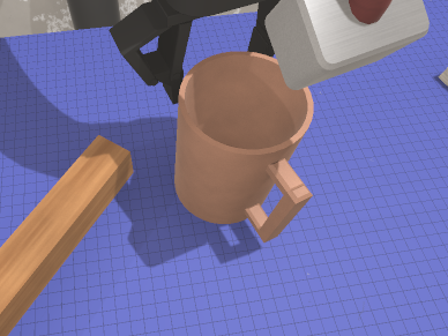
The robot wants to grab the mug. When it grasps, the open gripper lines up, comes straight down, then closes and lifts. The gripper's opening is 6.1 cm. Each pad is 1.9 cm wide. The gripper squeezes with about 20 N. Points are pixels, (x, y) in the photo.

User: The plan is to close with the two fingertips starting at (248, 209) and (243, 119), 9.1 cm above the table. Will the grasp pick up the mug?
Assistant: Yes.
